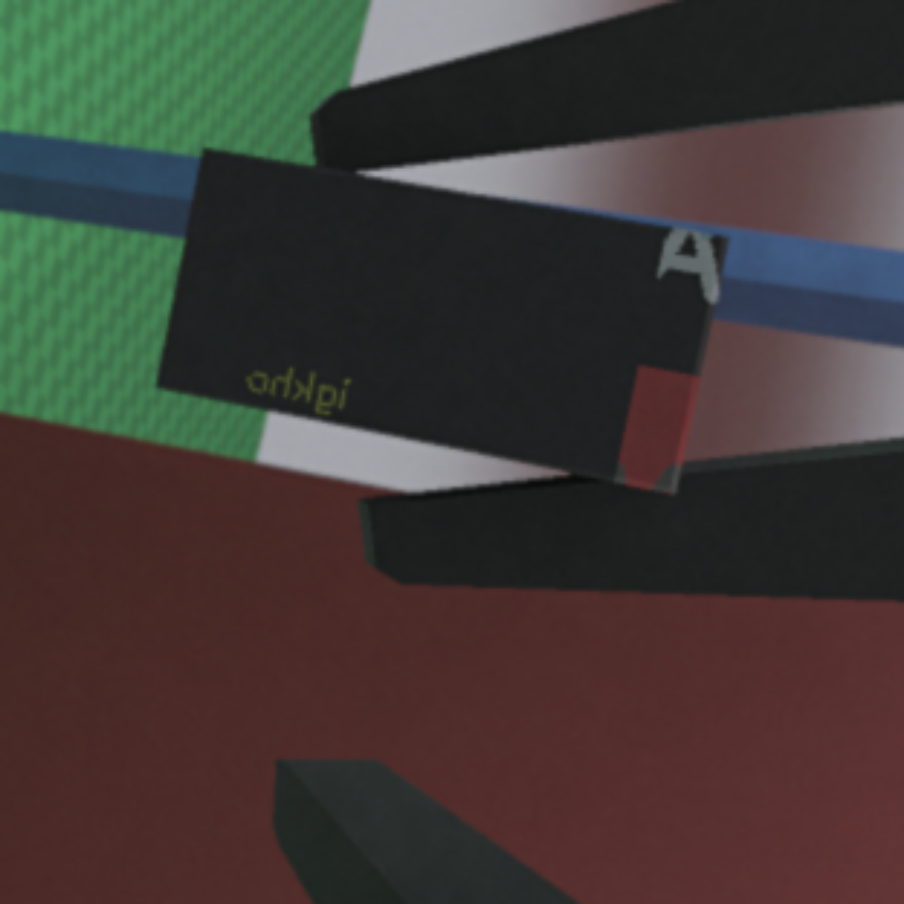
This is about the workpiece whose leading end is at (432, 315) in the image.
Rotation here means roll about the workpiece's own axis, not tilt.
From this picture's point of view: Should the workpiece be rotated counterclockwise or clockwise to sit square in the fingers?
counterclockwise

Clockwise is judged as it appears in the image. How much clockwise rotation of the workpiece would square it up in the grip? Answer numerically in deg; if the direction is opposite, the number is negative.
-18

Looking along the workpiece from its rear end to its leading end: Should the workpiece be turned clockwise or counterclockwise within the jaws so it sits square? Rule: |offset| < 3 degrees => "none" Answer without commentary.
clockwise
